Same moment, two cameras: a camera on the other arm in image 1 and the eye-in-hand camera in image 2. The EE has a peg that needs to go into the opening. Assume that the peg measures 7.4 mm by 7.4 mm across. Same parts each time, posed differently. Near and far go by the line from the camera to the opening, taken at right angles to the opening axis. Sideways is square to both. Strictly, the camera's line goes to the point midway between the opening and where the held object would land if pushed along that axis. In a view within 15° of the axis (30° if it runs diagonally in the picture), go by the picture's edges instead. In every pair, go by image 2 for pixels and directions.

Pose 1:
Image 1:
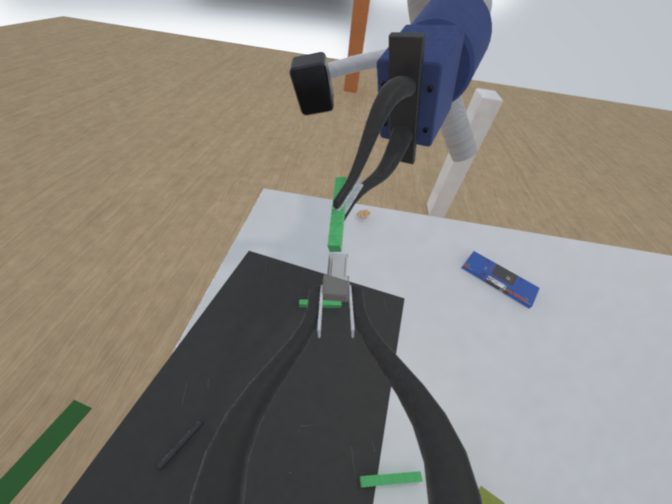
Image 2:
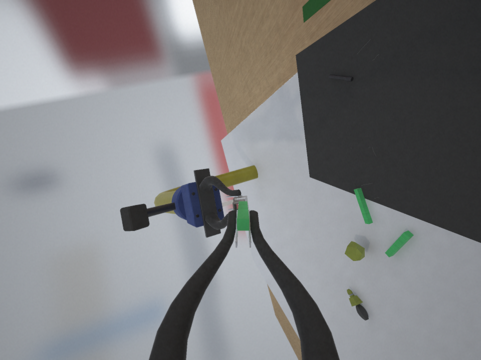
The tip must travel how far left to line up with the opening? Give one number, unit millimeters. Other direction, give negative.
2.5
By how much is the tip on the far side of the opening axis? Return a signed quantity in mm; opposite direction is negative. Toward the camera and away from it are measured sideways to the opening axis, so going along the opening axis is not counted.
-6.2
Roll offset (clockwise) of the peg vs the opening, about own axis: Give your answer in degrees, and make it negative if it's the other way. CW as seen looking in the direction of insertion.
7
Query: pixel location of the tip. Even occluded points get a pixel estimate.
(243, 205)
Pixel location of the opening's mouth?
(238, 207)
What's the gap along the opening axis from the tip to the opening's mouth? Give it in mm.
7.4 mm

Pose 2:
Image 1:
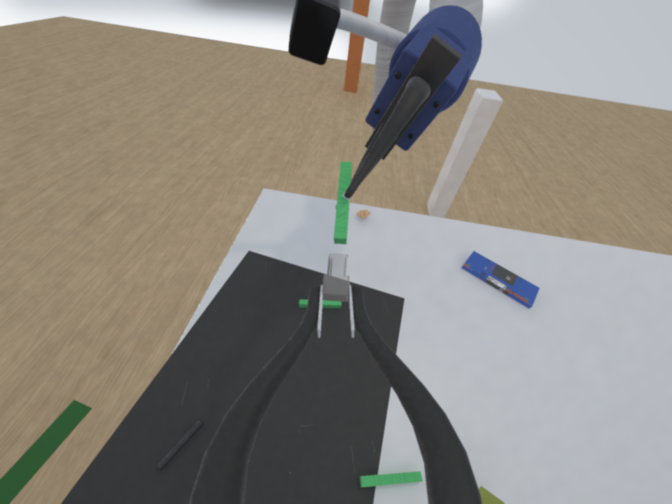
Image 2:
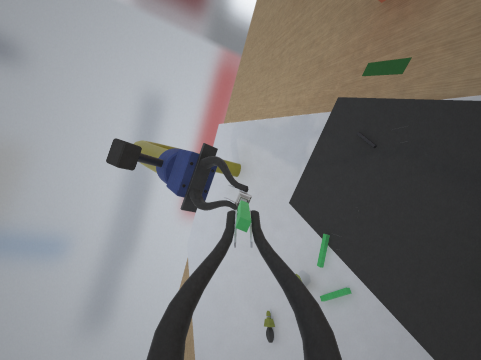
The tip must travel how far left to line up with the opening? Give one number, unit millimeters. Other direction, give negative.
0.1
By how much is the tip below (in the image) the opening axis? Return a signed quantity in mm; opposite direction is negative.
0.0
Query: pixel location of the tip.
(243, 205)
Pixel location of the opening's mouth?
(243, 203)
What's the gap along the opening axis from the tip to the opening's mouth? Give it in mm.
9.9 mm

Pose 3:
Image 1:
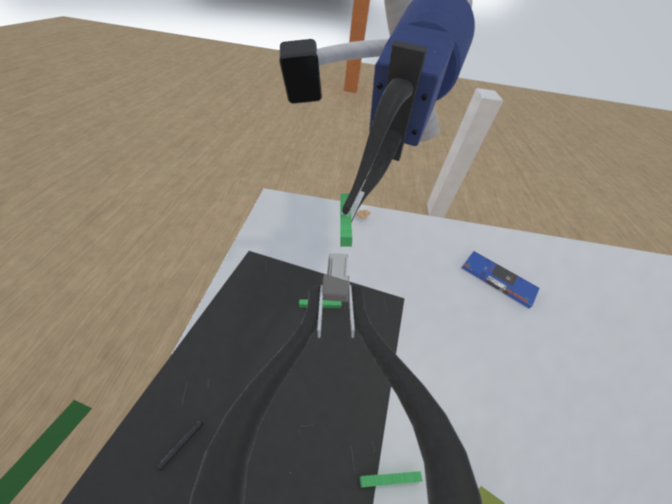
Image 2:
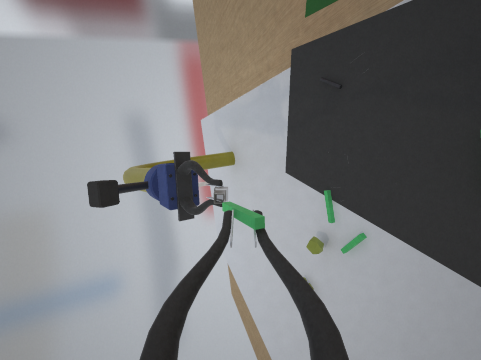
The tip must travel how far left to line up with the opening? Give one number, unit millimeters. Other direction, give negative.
8.4
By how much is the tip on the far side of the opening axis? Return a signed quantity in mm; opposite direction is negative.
0.2
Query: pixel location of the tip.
(226, 206)
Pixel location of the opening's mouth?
(219, 198)
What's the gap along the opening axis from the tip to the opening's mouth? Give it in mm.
13.3 mm

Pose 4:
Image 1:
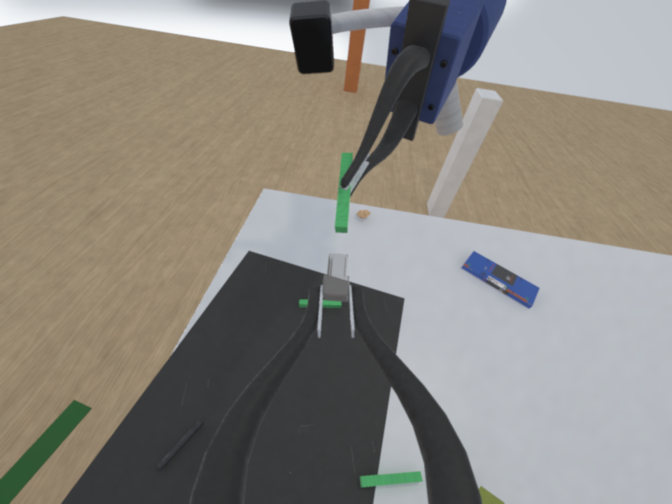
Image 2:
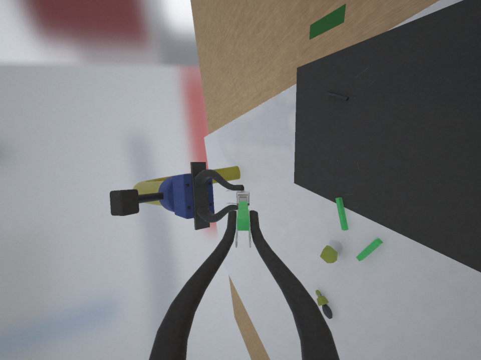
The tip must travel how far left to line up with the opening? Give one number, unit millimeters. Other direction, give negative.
0.0
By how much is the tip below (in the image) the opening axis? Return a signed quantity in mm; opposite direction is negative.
0.0
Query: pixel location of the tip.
(243, 205)
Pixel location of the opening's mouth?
(243, 201)
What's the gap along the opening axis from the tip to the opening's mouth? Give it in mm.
17.4 mm

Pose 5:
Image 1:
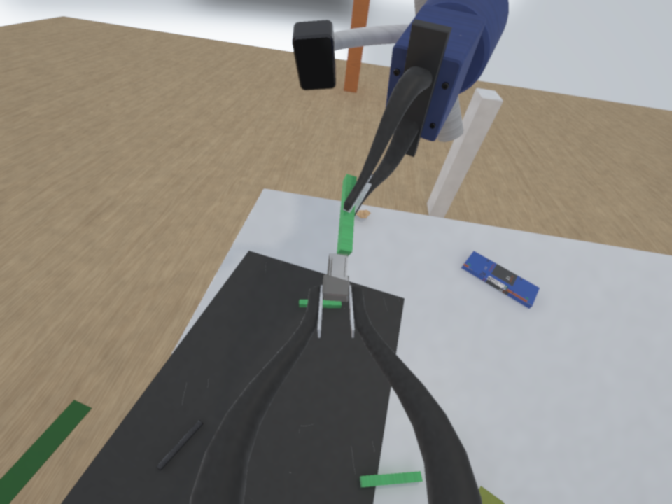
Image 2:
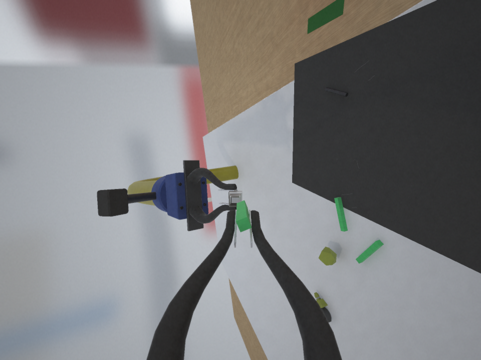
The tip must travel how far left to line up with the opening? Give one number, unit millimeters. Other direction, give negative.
6.8
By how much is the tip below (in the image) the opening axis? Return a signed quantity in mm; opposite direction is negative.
2.5
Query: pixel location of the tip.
(242, 205)
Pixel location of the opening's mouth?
(234, 201)
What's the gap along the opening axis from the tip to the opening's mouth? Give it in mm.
5.5 mm
